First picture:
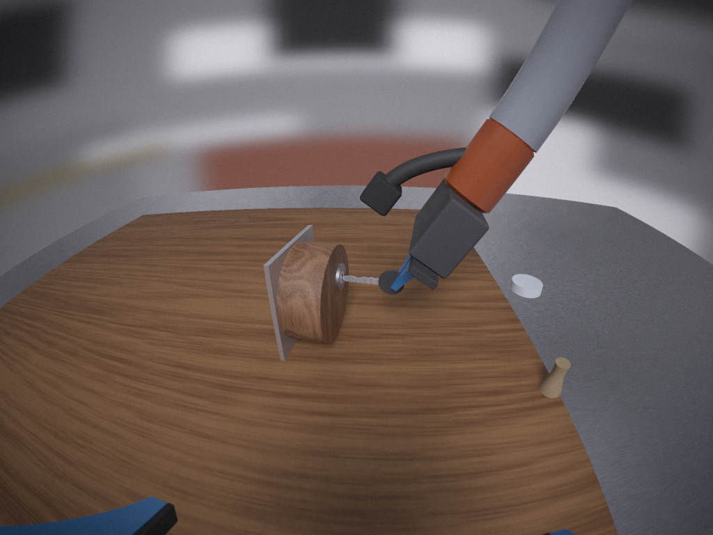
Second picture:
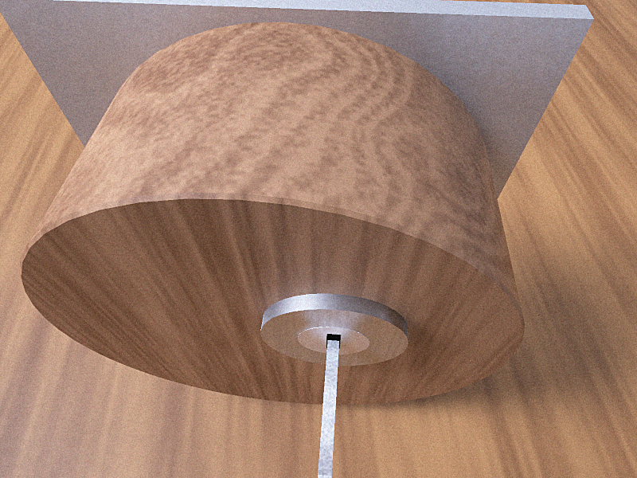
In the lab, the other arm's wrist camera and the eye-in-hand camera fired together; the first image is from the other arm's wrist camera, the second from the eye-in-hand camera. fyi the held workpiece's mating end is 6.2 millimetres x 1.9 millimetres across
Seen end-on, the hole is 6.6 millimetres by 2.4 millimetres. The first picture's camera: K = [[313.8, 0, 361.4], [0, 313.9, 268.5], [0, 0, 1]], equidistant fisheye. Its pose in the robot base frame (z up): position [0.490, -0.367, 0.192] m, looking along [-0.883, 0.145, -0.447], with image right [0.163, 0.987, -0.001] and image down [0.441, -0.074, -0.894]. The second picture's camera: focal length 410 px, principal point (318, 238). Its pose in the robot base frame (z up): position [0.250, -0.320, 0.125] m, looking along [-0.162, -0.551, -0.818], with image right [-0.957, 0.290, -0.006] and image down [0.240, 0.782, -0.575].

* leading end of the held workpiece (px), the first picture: (342, 277)
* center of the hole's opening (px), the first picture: (342, 277)
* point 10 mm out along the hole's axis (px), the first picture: (352, 278)
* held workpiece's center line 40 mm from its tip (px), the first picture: (386, 281)
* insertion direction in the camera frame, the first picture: [-0.98, -0.09, 0.19]
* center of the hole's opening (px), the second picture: (333, 341)
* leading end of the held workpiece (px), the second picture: (333, 342)
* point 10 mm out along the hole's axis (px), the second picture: (329, 403)
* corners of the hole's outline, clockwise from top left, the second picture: (326, 333), (341, 334), (339, 348), (326, 347)
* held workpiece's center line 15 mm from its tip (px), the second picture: (327, 439)
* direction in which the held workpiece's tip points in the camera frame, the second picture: [0.08, -0.82, 0.57]
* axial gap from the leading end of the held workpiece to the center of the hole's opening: 0.2 mm
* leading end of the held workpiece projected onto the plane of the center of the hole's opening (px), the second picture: (333, 341)
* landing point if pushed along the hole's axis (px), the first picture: (342, 277)

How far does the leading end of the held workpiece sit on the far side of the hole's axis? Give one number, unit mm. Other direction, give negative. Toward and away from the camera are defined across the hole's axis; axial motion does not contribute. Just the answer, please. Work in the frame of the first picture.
+0.1

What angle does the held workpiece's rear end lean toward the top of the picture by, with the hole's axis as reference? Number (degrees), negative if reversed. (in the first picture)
0

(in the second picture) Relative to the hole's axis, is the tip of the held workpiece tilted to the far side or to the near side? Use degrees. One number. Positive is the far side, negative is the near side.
0
